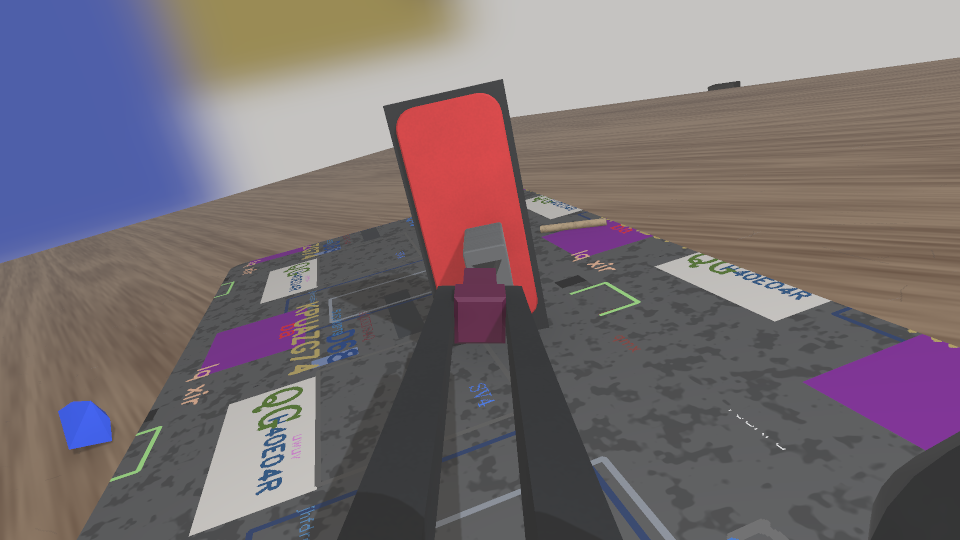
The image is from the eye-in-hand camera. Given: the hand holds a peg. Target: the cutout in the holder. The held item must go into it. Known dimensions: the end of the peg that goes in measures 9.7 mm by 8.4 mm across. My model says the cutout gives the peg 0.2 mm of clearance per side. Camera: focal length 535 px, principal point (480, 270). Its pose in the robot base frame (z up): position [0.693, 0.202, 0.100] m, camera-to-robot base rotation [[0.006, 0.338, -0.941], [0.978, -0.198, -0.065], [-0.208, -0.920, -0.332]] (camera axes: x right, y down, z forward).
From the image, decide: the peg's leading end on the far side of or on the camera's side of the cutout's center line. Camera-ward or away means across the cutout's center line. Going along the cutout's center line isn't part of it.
camera's side
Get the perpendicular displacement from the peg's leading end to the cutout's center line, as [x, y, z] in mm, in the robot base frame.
[0.0, 2.4, -2.5]
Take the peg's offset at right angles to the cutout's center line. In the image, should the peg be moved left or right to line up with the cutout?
Right
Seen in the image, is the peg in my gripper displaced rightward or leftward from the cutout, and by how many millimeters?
Leftward, 2.8 mm
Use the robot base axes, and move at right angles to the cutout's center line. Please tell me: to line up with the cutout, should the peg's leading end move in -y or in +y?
+y
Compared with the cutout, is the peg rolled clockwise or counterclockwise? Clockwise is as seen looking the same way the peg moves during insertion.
clockwise
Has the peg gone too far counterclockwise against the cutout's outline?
No
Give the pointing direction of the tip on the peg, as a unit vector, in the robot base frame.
[-1.00, 0.00, -0.01]
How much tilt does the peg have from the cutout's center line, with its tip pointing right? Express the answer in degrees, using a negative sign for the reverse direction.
0
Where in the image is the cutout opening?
(488, 270)
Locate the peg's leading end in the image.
(480, 276)
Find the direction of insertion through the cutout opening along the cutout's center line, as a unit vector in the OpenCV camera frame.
[-0.01, -0.34, 0.94]
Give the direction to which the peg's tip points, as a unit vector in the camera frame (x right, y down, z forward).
[0.00, -0.33, 0.94]
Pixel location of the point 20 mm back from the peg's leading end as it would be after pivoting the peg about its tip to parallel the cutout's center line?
(480, 301)
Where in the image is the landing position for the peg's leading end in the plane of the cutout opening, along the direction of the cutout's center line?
(479, 265)
